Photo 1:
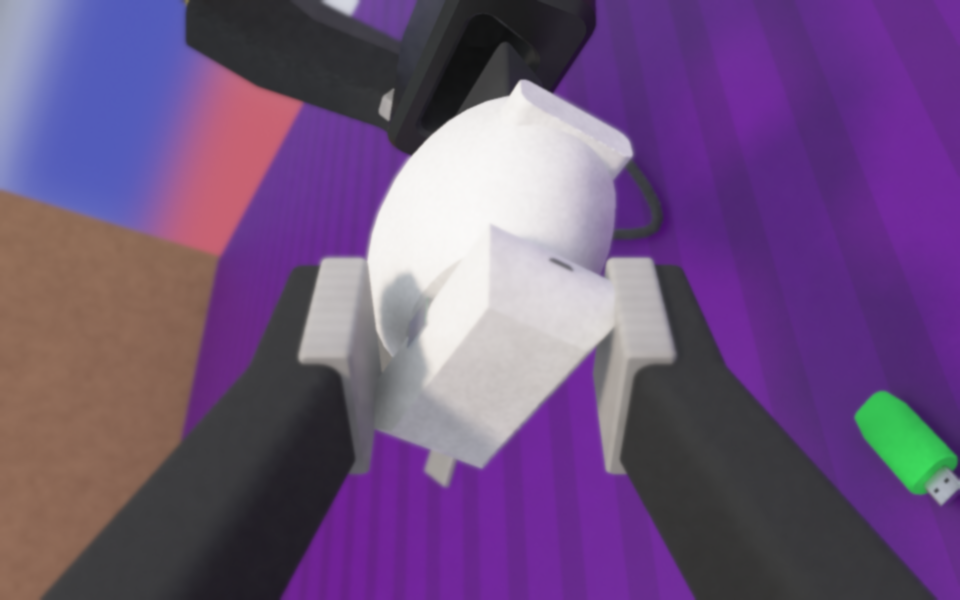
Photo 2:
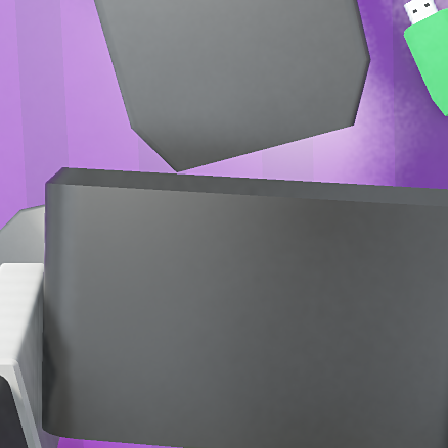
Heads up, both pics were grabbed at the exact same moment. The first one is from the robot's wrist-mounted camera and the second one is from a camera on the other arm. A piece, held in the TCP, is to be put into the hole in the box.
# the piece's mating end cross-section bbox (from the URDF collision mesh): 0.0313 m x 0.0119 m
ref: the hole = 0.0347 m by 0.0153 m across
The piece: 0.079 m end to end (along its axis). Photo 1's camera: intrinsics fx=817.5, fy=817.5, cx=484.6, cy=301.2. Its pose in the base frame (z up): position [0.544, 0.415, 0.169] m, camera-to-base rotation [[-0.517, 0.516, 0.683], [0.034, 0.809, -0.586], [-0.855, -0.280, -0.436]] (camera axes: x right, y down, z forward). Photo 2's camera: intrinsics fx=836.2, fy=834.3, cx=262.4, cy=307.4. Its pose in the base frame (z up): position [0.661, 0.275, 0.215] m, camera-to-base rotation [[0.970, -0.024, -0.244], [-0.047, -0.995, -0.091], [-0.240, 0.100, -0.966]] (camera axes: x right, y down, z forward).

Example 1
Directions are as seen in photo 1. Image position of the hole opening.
(478, 89)
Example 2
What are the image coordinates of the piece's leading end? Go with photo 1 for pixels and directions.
(487, 105)
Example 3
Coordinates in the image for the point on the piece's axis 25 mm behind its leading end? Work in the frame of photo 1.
(487, 170)
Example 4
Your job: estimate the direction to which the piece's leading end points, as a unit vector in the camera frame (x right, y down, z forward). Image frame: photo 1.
[0.01, -0.65, 0.76]
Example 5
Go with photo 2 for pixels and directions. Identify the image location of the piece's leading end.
(268, 147)
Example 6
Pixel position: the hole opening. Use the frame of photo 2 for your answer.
(269, 179)
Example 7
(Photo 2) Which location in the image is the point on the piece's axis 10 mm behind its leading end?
(248, 70)
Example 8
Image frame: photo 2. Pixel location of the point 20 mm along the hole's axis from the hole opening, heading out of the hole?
(278, 17)
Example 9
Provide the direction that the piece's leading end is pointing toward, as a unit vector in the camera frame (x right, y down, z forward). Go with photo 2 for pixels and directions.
[0.26, 0.95, 0.20]
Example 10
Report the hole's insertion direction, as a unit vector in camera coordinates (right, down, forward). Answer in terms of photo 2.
[-0.06, 0.99, 0.15]
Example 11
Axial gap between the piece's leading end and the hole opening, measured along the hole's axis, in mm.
4.1 mm
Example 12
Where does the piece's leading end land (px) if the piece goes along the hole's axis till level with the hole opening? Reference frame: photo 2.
(266, 179)
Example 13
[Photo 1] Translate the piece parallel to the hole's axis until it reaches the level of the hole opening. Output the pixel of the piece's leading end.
(488, 90)
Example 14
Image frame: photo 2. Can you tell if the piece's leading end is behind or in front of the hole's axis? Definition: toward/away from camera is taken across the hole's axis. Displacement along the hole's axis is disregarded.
behind
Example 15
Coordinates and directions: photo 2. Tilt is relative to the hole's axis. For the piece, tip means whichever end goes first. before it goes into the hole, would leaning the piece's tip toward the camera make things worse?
no
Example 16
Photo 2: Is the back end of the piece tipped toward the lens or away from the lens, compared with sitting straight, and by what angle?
Toward the lens, 3°
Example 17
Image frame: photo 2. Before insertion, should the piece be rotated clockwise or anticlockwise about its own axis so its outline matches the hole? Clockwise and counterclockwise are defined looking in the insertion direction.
anticlockwise
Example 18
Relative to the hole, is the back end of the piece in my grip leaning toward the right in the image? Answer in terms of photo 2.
No
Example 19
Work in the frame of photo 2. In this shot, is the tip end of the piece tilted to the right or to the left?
It's tilted to the right.
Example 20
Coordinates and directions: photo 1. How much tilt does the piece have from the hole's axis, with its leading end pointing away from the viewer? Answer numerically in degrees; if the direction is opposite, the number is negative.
18
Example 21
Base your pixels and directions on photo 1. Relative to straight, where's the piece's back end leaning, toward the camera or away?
It's leaning toward the camera.
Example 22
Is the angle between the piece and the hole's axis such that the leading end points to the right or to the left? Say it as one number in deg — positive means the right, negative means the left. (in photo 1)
-1
